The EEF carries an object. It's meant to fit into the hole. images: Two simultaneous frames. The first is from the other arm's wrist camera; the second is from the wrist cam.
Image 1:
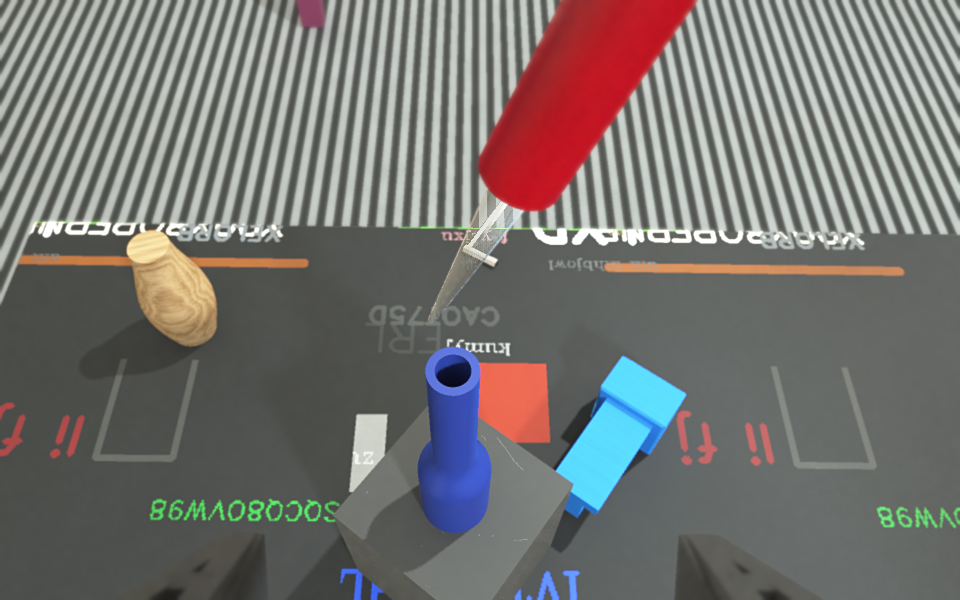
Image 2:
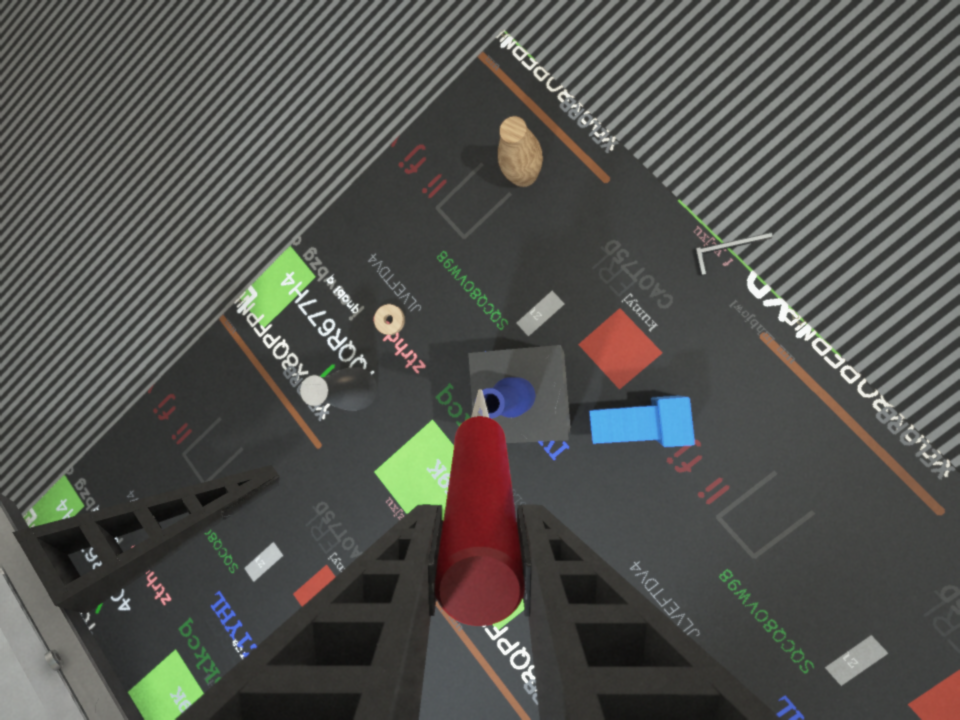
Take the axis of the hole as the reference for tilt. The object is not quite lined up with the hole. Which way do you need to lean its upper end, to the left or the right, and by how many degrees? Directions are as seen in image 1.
To the left, 19°
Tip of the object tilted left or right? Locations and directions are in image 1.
Left
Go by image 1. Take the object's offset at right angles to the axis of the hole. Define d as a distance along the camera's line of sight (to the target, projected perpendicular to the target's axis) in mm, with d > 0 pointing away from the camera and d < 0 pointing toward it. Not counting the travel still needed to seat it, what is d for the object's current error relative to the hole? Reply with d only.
3.6
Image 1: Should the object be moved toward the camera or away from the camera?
toward the camera
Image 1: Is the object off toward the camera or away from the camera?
away from the camera
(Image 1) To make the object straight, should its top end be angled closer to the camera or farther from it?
It should be angled farther from the camera.
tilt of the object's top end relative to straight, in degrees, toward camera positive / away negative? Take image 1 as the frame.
+2°
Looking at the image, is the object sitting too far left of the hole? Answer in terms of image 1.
Yes
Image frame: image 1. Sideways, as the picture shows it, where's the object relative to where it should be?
Too far left
